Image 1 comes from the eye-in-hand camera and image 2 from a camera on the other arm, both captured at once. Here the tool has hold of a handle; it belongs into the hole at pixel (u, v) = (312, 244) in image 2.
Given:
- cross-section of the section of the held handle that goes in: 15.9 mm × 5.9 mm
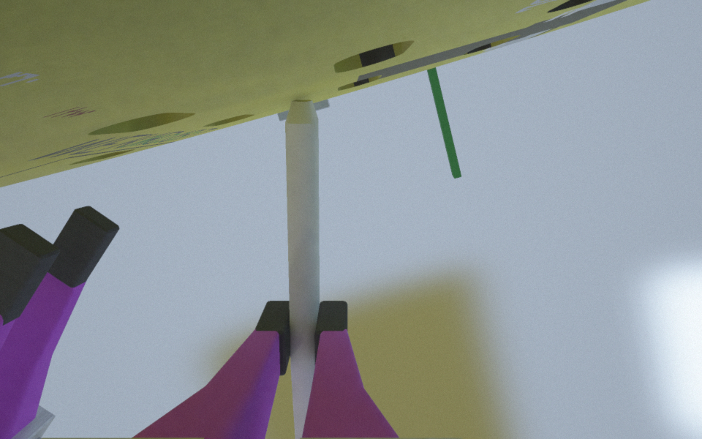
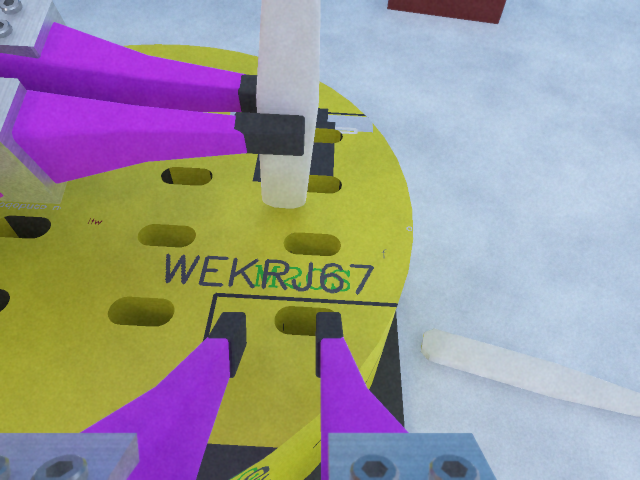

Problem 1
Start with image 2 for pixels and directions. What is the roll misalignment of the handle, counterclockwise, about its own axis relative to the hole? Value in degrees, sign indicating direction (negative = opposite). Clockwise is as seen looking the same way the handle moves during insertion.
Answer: 1.4
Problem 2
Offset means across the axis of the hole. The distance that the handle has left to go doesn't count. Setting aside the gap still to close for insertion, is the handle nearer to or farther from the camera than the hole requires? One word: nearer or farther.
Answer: farther
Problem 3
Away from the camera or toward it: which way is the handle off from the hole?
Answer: away
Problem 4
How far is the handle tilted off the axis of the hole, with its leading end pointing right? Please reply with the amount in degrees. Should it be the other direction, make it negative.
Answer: -2.5
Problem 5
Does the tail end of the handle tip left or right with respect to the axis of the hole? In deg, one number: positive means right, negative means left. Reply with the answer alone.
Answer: 2.5
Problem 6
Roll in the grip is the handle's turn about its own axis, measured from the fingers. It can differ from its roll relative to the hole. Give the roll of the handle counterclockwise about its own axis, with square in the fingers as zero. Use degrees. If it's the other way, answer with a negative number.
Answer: 0.0
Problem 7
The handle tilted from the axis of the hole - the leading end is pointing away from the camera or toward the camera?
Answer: away
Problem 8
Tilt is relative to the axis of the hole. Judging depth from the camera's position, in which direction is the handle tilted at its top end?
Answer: Toward the camera's position
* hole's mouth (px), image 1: (230, 120)
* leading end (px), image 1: (302, 100)
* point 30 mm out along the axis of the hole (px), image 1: (270, 244)
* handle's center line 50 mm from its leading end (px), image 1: (305, 326)
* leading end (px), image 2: (283, 203)
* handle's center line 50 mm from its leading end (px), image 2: (286, 117)
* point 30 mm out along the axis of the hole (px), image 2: (315, 180)
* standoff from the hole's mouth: 0.8 mm
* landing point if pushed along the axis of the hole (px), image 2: (283, 205)
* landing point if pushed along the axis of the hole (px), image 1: (301, 96)
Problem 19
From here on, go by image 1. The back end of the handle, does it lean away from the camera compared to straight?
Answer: Yes
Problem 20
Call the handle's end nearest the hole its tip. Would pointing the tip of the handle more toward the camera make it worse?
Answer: Yes
